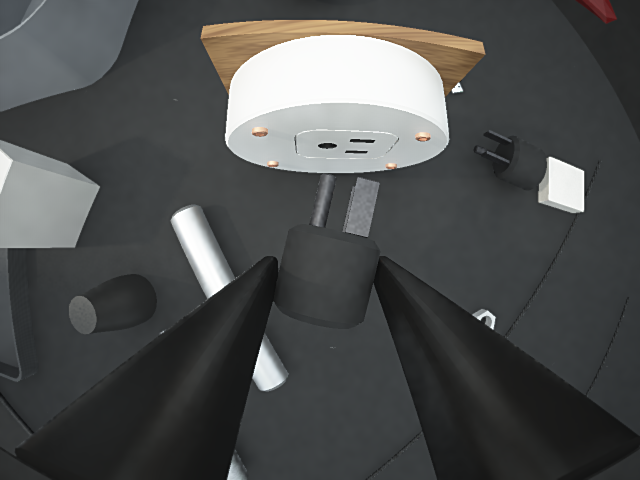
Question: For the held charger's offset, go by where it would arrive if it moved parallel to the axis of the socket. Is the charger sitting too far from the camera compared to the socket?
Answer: No
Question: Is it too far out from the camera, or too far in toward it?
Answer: Too far in toward the camera, 13.1 mm.
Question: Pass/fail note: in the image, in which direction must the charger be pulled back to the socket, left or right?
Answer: Left
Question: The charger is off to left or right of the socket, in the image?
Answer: Right
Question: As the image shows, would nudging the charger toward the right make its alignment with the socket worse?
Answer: Yes
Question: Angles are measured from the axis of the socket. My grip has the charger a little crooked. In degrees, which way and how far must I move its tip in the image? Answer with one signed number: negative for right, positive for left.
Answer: 13.0°
